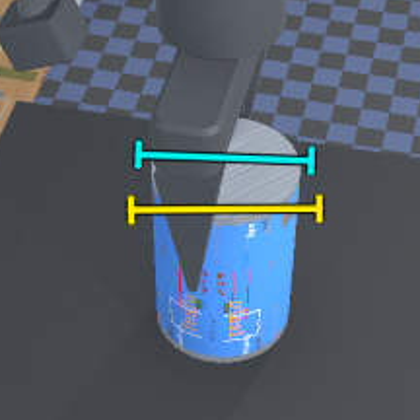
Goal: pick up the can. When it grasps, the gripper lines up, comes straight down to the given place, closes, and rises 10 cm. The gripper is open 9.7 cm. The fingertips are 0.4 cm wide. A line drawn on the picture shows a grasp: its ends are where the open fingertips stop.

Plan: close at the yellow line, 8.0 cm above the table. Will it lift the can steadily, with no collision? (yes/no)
yes
